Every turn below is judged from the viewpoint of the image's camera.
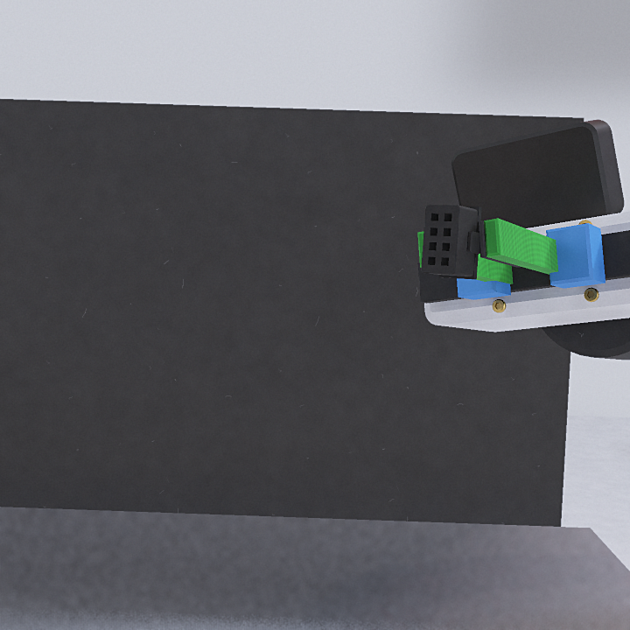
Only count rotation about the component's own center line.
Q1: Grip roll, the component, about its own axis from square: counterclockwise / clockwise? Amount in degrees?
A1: clockwise, 11°
